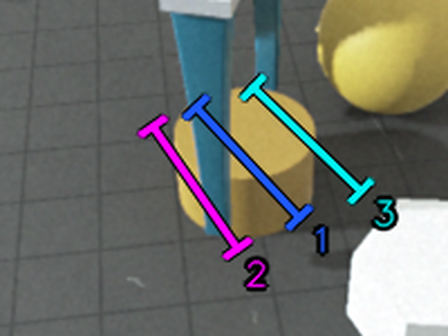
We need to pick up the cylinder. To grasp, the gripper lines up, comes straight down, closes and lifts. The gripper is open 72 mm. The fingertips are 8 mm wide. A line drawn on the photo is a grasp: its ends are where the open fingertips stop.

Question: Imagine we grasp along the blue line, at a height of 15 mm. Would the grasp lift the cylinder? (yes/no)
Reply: yes
